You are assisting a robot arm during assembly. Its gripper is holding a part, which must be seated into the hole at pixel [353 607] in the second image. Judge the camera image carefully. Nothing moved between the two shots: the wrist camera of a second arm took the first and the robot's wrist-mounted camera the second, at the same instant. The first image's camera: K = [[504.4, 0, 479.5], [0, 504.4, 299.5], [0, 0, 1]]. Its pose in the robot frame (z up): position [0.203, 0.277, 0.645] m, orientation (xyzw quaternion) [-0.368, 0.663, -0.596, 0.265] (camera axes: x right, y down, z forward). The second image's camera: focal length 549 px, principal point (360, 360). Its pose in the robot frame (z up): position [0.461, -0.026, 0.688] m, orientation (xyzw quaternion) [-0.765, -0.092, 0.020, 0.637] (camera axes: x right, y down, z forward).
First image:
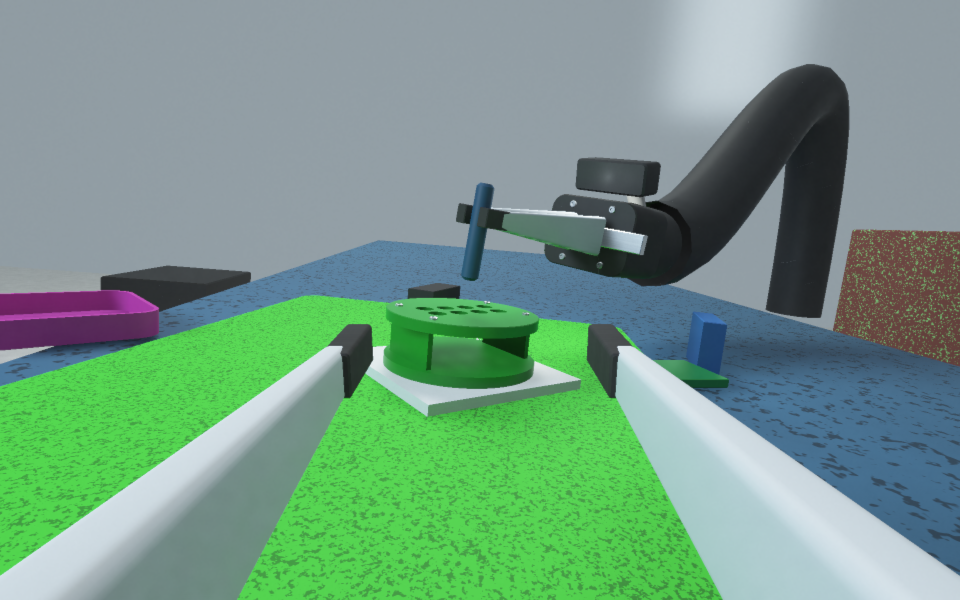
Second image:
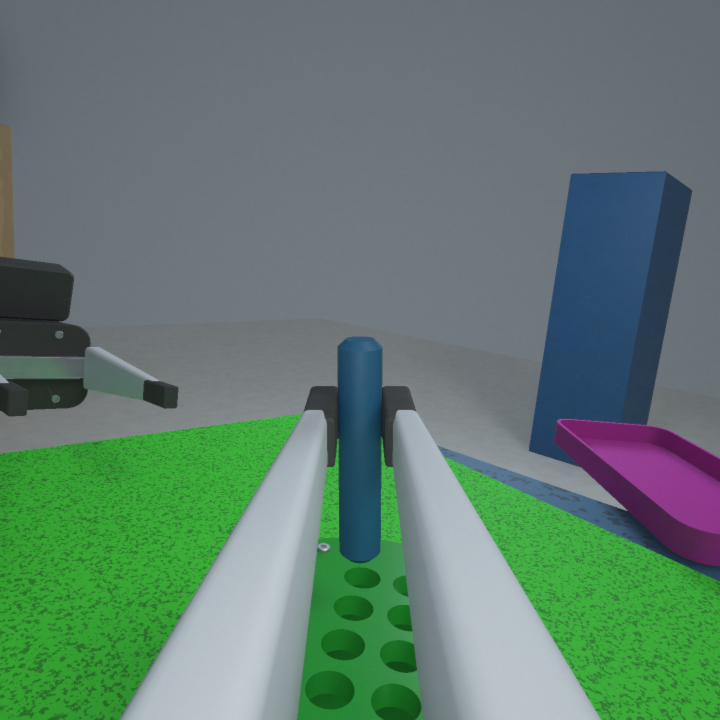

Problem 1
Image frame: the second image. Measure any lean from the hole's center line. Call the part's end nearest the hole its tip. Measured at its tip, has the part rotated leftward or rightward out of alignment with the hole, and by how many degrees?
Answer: Rightward, 5°

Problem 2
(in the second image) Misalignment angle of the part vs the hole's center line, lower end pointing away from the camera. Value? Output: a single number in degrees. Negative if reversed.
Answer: 3

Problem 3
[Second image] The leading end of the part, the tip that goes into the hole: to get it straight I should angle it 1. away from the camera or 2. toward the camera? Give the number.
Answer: 2

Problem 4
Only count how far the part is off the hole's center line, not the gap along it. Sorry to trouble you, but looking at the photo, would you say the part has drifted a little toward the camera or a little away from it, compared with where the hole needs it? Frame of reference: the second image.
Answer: toward

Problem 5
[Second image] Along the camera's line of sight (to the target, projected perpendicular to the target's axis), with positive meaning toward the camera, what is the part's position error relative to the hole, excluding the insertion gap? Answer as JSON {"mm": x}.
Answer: {"mm": 6}
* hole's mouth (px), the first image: (458, 312)
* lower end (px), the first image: (469, 279)
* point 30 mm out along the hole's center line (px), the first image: (463, 262)
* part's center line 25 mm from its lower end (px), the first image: (476, 238)
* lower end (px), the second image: (359, 555)
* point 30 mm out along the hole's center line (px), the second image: (363, 506)
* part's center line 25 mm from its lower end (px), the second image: (359, 465)
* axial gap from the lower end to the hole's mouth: 19 mm
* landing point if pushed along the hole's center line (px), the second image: (353, 622)
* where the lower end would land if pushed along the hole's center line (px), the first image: (466, 311)
